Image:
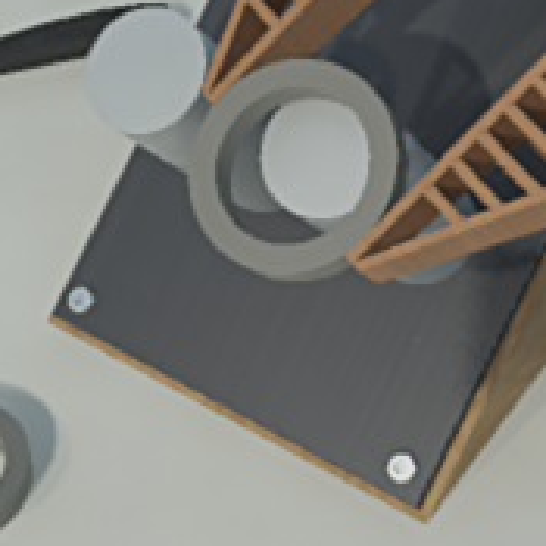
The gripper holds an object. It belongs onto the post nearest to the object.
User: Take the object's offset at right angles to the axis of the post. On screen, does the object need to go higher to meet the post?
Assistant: Yes
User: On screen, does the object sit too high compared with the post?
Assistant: No
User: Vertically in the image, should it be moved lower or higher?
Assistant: Higher
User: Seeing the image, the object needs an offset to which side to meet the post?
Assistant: The right
